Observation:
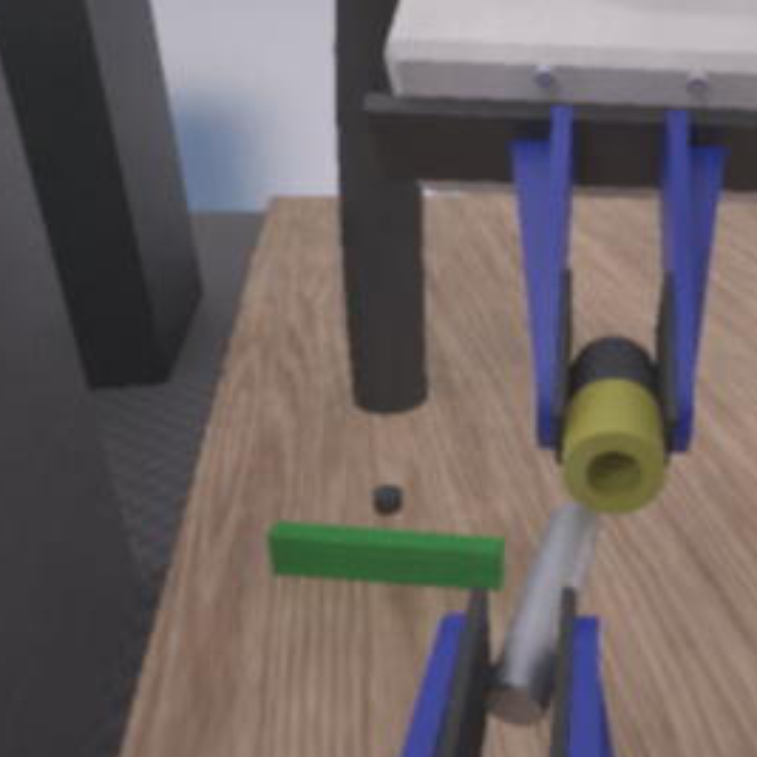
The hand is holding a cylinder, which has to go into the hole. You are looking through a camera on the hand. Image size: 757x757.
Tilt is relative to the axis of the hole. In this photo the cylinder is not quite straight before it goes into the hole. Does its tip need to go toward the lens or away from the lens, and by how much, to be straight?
Away from the lens, 3°

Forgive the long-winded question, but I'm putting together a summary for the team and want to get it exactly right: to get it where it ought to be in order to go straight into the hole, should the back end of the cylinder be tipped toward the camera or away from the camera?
Toward

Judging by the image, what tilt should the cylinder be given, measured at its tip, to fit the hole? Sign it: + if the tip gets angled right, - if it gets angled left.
-11°

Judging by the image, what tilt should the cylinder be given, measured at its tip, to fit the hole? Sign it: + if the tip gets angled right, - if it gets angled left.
-11°

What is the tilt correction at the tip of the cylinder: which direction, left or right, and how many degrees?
Left, 11°

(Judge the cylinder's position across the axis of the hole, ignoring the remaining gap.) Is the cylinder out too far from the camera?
Yes

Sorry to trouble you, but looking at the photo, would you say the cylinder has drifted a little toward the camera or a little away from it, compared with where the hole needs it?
away

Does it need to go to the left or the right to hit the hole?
right
